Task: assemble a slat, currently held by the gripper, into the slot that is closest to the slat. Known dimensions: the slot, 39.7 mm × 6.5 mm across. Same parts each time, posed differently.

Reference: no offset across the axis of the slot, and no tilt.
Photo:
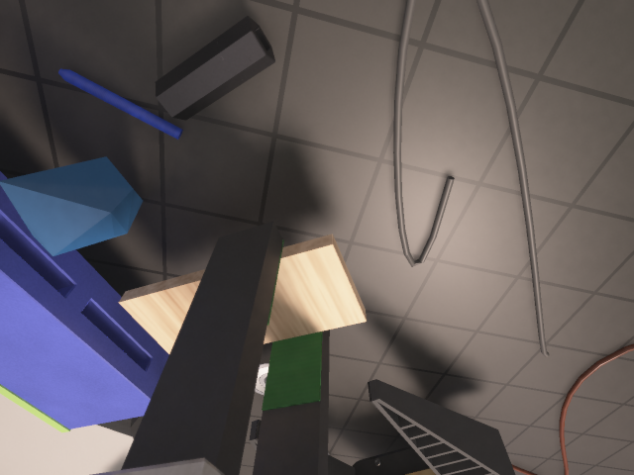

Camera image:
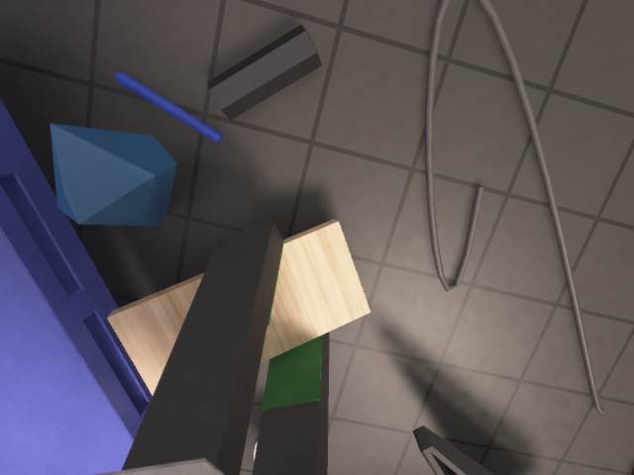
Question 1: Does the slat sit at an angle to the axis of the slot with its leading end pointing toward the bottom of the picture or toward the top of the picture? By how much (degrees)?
Down, 6°
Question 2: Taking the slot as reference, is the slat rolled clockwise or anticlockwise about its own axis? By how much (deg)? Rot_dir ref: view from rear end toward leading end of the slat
0°
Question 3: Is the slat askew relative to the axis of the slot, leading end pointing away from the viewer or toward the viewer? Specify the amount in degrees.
Toward, 12°
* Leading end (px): (136, 361)

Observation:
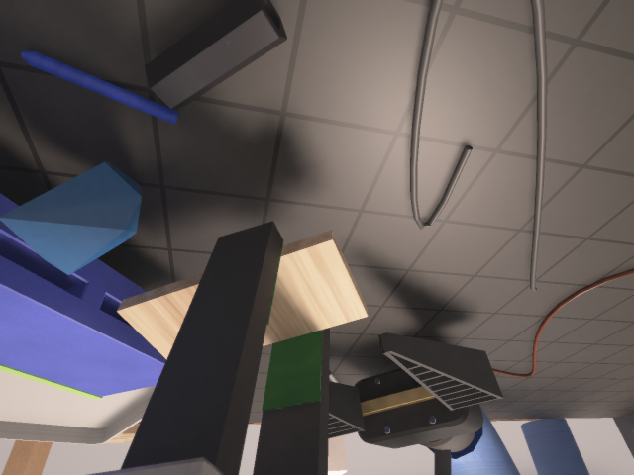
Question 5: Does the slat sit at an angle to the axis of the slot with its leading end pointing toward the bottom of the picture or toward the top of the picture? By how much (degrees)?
Down, 3°
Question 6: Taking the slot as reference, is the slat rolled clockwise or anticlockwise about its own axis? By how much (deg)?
Clockwise, 15°
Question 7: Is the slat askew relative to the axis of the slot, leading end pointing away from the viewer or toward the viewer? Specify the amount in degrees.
Toward, 2°
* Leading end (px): (151, 337)

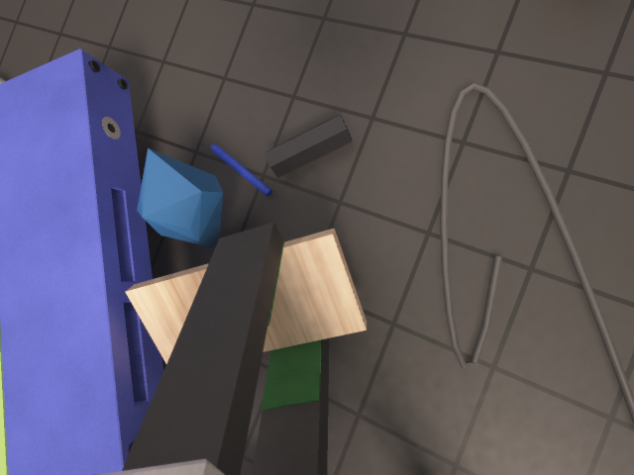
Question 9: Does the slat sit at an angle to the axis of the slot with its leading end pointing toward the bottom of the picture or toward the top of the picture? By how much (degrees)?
Down, 2°
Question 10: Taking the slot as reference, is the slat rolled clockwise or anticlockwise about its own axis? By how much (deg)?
Anticlockwise, 28°
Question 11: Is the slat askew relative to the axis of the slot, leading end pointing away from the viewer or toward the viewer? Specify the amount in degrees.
0°
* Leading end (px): (152, 329)

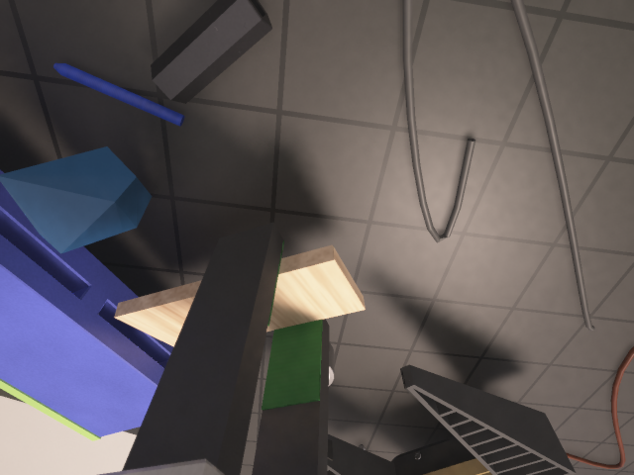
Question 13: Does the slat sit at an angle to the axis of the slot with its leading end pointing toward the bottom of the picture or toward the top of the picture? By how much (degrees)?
Up, 5°
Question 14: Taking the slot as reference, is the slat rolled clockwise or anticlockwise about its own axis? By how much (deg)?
Anticlockwise, 17°
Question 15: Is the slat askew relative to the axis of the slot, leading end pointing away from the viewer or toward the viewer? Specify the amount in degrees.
Toward, 3°
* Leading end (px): (152, 329)

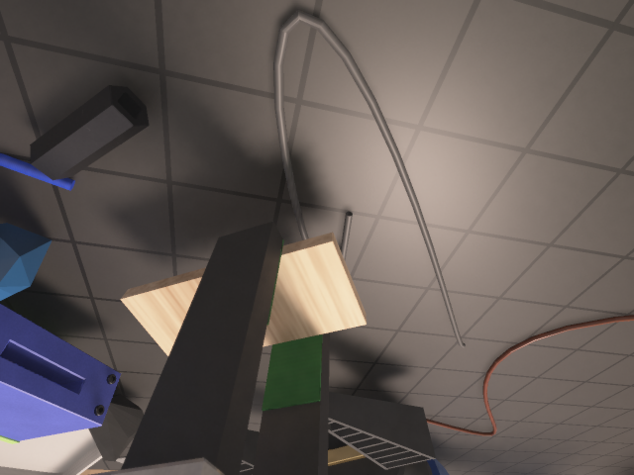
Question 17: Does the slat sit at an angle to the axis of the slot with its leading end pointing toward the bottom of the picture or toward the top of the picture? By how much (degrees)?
0°
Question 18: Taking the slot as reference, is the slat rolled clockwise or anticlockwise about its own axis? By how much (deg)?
Clockwise, 13°
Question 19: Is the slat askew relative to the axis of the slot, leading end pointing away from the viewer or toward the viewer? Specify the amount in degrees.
0°
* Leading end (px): (152, 329)
